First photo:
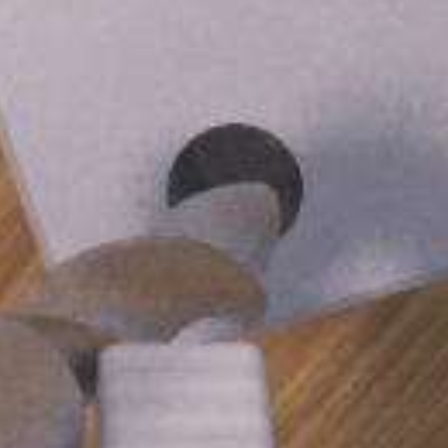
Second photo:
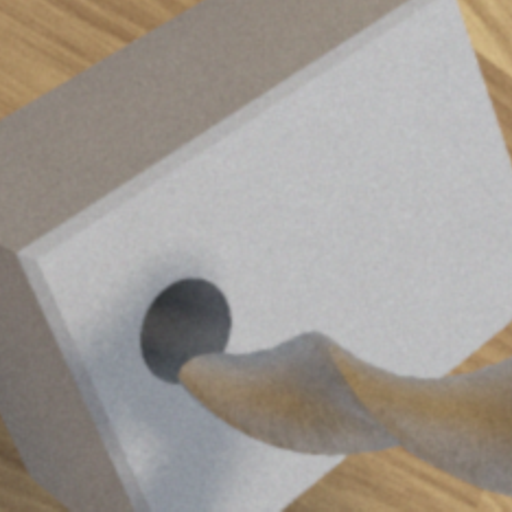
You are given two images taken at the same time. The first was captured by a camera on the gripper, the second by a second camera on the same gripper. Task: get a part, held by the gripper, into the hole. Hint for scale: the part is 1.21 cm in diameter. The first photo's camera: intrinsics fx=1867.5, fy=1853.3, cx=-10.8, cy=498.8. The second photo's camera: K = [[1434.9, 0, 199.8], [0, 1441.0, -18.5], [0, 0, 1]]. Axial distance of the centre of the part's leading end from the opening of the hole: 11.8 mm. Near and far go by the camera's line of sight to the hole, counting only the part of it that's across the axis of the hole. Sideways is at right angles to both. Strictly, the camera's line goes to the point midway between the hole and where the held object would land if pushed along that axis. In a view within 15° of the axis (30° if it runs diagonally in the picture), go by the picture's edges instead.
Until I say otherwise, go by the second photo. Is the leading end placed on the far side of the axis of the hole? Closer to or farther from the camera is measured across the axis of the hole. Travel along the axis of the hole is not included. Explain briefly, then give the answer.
The second photo: leading end at (224, 378), hole at (186, 331)
The first photo: leading end at (242, 248), hole at (234, 191)
Let g be the gap along the axis, d the offset away from the second photo's camera, and s the offset downward in the second photo
s ≈ 2.6 mm
In the second photo it looks 5.9 mm out along the axis: 0.58 g + 0.81 d - 0.01 s = 5.9
In the first photo it looks 4.7 mm out along the axis: 0.21 g - 0.87 d + 0.44 s = 4.7
Solving: g = 11.9 mm, d = -1.2 mm
Answer: no
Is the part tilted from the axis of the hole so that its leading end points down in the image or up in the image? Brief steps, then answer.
Leading end at (224, 378)
30 mm back along its center line: (412, 406)
If it were straight, that would be at (402, 476)
The difference has a component of 66.4 px up in the image
At about 11.19 px/mm, that's 66.4 / 11.19 = 5.9 mm
Its back end leans asin(5.9 / 30) = 11° that way, so its leading end points down in the image
Answer: down
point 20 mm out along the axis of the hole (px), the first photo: (223, 241)
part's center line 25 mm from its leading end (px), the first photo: (164, 299)
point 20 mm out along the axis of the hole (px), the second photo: (285, 382)
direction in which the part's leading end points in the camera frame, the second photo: [-0.57, 0.14, 0.81]
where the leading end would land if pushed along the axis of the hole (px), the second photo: (168, 347)
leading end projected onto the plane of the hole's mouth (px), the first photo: (248, 218)
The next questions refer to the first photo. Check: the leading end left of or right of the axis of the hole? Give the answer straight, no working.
right
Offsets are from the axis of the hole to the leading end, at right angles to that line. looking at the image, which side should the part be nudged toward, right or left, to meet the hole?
left
